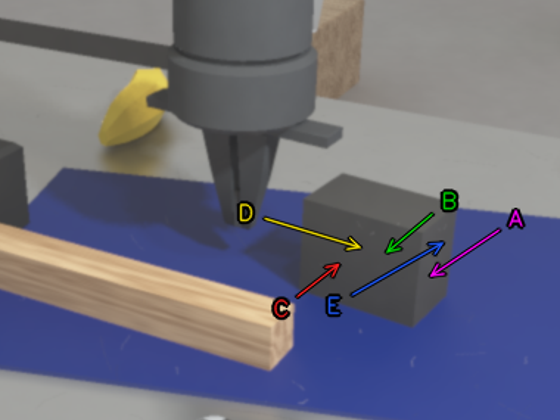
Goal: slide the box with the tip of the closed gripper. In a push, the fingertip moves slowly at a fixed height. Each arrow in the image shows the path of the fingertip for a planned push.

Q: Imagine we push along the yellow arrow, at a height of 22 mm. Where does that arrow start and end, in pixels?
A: From (264, 218) to (359, 247)

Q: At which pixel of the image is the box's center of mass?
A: (376, 248)

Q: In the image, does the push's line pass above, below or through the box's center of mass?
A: Through it

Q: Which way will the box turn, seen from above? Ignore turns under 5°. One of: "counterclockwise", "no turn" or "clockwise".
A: no turn
